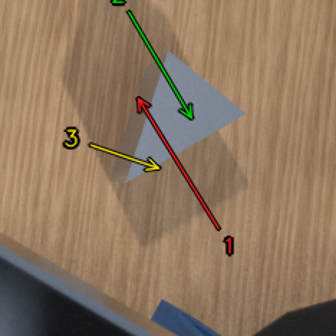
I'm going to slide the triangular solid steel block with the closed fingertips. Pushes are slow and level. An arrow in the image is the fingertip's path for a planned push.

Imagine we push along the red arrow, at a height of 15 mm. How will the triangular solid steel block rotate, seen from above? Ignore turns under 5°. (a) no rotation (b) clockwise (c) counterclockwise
b

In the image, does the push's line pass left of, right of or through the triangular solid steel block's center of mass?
Left of it

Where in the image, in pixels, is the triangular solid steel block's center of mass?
(167, 119)
